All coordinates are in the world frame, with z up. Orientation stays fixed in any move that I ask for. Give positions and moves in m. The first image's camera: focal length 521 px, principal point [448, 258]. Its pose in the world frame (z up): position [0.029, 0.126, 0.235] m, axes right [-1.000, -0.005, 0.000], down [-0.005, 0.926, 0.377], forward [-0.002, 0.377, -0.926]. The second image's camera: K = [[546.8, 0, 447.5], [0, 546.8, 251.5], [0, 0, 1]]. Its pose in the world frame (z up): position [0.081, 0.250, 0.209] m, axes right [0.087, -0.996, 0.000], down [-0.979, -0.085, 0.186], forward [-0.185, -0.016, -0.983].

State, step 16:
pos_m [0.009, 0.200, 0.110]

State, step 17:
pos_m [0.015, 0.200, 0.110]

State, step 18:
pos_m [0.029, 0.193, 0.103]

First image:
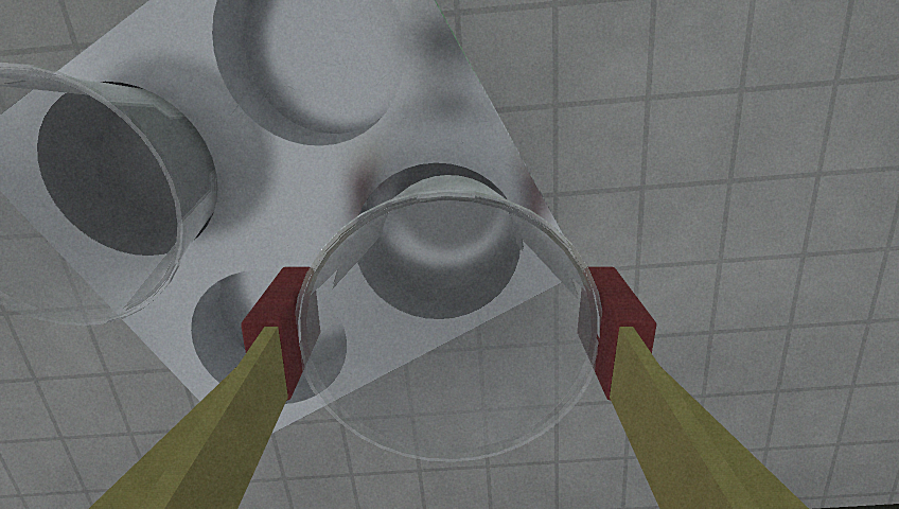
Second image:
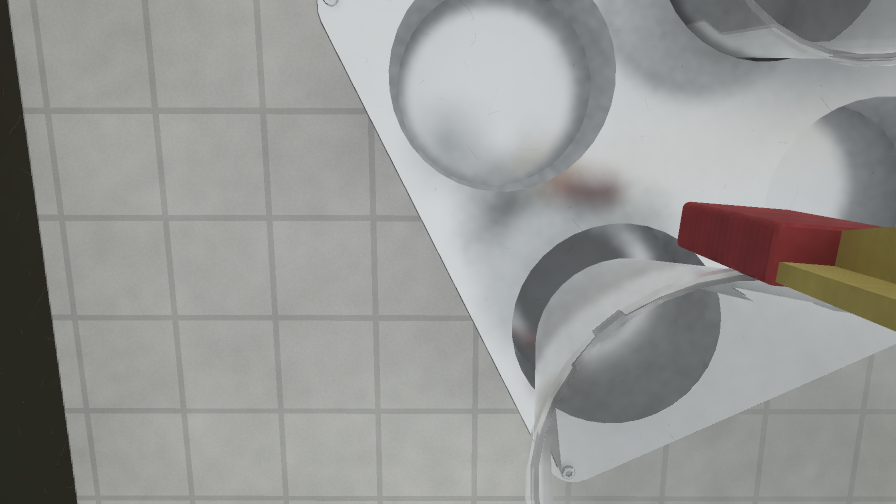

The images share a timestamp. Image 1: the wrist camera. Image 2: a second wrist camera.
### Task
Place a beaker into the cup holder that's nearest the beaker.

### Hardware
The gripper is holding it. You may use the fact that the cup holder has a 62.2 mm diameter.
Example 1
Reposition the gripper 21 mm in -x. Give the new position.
[0.008, 0.193, 0.103]

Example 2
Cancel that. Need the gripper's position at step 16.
[0.009, 0.200, 0.110]

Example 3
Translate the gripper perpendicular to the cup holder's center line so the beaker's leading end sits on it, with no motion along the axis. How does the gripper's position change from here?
[0.004, 0.002, 0.000]
